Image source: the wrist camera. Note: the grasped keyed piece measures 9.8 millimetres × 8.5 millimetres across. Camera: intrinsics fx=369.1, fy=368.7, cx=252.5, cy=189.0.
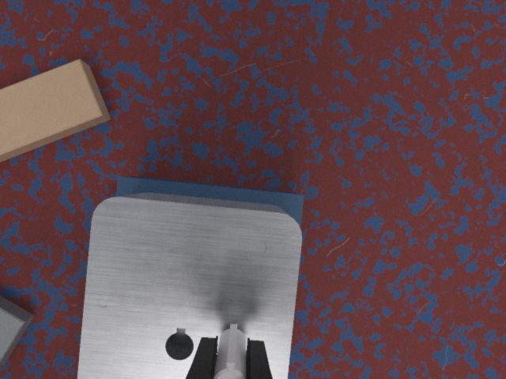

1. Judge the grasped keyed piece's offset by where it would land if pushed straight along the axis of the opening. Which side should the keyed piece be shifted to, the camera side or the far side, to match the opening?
The far side, 6 mm.

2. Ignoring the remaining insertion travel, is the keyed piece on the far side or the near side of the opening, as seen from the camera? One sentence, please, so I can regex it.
It is on the near side.

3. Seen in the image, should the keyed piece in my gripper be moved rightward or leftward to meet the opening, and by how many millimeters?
Leftward, 16 mm

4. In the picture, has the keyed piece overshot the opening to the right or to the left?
It has overshot to the right.
